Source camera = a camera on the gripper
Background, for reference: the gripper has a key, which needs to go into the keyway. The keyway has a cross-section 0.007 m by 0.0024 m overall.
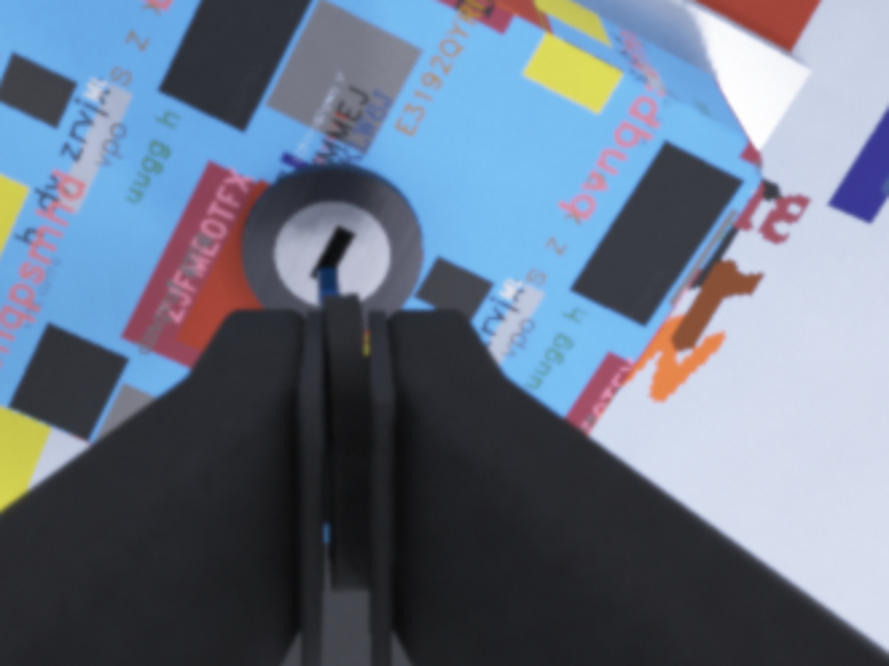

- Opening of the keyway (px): (332, 255)
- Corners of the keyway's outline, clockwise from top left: (337, 224), (356, 233), (327, 285), (308, 276)
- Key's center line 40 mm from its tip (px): (350, 492)
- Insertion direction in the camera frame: [0.00, -0.51, 0.86]
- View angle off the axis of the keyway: 24 degrees
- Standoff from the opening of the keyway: 9.2 mm
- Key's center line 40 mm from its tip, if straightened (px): (322, 480)

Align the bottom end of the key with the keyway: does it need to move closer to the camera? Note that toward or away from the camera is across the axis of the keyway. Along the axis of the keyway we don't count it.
No

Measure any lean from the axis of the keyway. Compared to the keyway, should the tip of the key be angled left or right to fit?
Right.

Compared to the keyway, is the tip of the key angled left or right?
Left.

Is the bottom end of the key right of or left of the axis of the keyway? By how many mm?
Left, 0.6 mm

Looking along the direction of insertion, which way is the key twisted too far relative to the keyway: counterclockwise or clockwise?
counterclockwise

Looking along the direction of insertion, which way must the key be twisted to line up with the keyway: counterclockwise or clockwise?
clockwise

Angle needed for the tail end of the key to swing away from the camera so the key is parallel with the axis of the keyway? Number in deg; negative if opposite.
-2

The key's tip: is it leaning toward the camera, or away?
toward
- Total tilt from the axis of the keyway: 4 degrees
